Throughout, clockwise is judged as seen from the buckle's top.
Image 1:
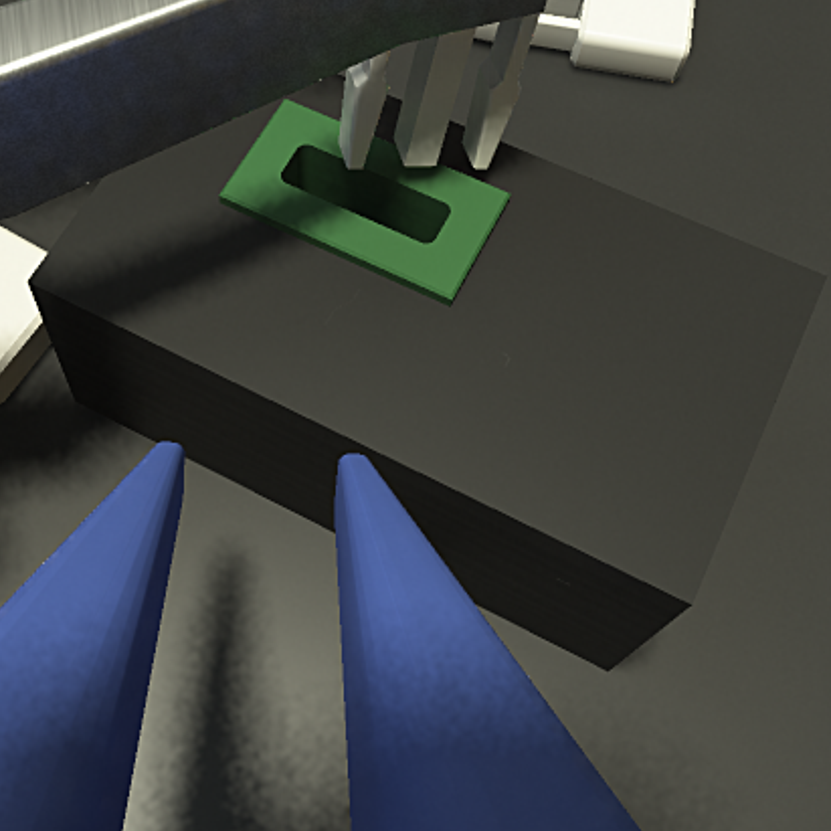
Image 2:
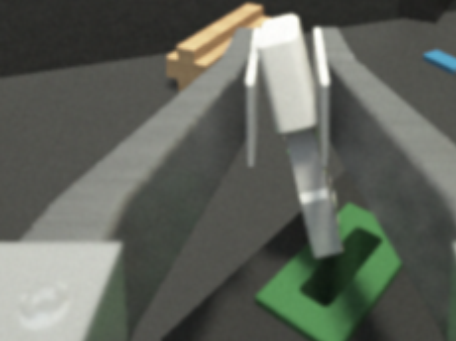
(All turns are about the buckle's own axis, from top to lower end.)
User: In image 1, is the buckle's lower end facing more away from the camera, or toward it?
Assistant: Away

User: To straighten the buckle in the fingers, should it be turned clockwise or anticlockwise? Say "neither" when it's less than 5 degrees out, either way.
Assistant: neither
